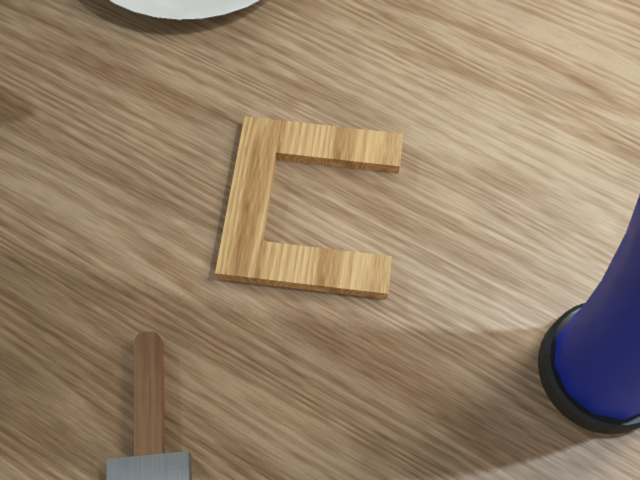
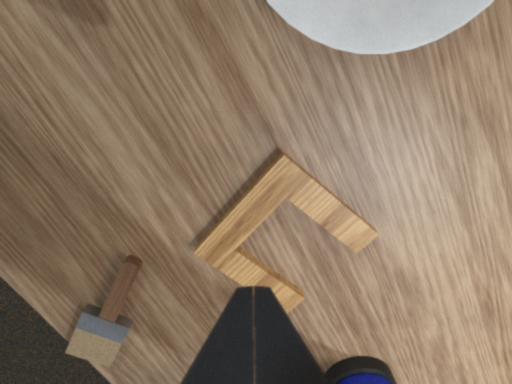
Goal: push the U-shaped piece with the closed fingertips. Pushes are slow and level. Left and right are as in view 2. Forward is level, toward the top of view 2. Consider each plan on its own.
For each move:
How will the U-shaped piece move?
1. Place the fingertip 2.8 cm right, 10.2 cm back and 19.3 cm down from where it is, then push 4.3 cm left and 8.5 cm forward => It slides along with almost no turn.
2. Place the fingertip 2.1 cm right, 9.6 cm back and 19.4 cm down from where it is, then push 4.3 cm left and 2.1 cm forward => It slides along with almost no turn.
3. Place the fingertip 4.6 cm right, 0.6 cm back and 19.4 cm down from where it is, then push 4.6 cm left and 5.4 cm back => It slides, and turns counterclockwise by about 20° (seen from above).
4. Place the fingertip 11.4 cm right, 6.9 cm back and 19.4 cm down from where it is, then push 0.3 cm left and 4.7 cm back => It slides, and turns clockwise by about 15° (seen from above).
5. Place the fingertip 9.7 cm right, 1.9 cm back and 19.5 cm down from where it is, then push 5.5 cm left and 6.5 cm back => It slides along with almost no turn.
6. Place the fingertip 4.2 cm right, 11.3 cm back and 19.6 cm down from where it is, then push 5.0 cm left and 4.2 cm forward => It slides along with almost no turn.
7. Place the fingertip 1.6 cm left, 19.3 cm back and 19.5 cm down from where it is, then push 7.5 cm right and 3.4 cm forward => It slides, and turns counterclockwise by about 25° (seen from above).
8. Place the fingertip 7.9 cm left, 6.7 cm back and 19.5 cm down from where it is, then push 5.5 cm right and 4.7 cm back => It slides, and turns counterclockwise by about 15° (seen from above).
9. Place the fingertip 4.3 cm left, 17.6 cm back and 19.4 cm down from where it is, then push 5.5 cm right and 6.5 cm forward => It slides along with almost no turn.
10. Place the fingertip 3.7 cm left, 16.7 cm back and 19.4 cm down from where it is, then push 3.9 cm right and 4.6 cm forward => It slides along with almost no turn.
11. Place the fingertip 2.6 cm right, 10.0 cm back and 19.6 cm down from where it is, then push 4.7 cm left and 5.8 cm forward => It slides along with almost no turn.
